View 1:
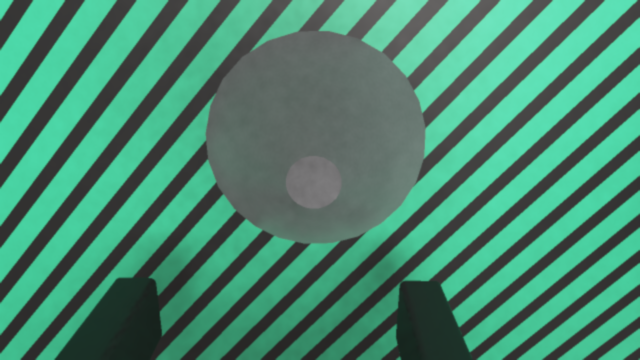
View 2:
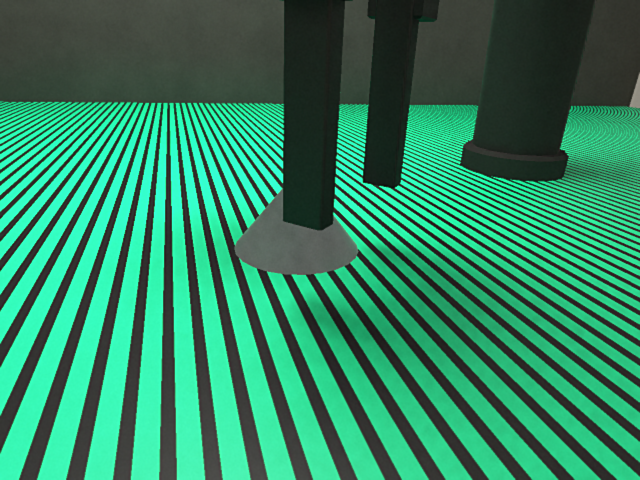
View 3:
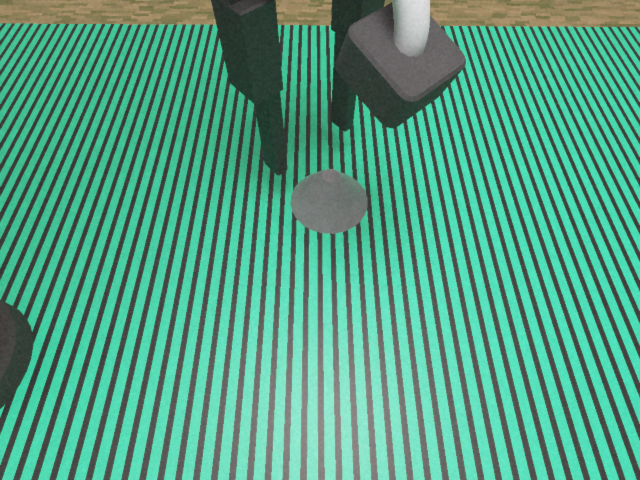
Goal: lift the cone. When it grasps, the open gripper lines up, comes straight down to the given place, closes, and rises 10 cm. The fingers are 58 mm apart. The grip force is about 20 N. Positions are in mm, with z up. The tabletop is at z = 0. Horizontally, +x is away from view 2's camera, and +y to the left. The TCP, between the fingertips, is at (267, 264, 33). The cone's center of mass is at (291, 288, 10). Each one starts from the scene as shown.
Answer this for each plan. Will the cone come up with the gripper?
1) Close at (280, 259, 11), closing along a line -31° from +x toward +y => No
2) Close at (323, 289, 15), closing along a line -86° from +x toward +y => No
